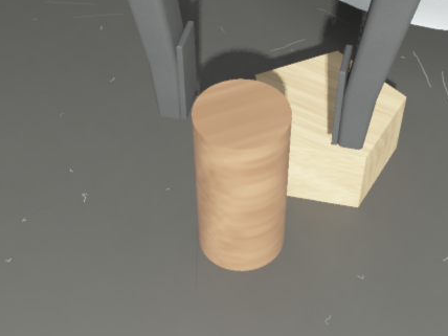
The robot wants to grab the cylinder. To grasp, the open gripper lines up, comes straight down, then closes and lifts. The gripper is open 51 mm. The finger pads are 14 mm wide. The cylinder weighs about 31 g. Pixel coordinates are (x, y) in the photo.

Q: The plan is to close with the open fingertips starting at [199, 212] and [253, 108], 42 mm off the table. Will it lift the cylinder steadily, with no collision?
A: Yes.
